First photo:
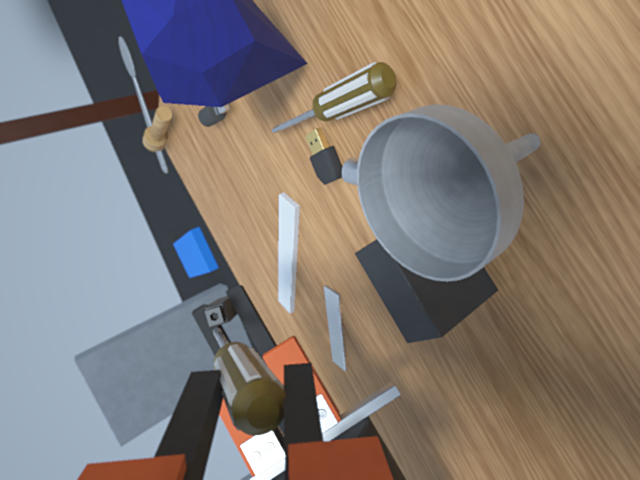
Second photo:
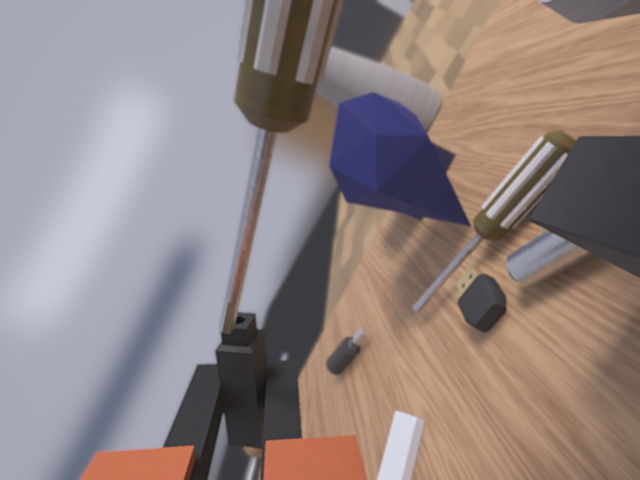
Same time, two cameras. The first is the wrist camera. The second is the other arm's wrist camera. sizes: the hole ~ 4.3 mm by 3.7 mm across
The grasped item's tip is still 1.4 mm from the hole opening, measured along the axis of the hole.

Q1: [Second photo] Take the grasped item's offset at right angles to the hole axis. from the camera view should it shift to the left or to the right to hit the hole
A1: to the right

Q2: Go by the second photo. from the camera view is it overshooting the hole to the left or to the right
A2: to the left

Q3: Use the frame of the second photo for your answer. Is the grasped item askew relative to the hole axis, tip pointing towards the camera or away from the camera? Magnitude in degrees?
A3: Away, 12°

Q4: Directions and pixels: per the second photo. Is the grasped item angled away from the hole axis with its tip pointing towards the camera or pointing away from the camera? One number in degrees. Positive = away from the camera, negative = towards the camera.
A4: +12

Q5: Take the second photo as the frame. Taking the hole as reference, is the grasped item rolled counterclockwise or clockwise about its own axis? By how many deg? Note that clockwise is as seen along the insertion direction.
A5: Can't tell exactly from this view: somewhere between 41° clockwise and 10° clockwise. I'd look again from closer, or from another side.

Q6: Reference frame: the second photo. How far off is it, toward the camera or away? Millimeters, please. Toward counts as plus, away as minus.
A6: +6.1 mm

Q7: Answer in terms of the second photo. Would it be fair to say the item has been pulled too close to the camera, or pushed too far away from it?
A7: pulled

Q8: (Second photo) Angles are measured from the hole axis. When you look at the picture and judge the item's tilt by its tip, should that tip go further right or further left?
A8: The tip should go further right.

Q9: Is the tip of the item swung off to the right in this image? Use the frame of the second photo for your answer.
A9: No.
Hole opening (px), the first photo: (214, 316)
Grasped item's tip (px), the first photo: (216, 331)
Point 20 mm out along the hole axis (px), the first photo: (203, 324)
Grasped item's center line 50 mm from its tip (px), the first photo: (231, 357)
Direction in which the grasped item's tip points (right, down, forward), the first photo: [-0.36, 0.02, 0.93]
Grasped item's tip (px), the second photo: (226, 329)
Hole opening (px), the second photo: (238, 319)
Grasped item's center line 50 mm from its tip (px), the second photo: (266, 137)
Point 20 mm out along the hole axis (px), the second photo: (230, 251)
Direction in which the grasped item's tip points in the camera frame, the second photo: [-0.26, 0.85, 0.46]
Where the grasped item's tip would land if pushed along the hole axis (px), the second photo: (226, 334)
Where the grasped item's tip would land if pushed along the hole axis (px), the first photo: (217, 330)

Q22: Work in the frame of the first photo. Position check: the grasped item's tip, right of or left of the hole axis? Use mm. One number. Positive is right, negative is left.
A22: +1.5

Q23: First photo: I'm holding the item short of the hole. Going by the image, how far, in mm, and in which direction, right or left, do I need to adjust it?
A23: 1.5 mm, left
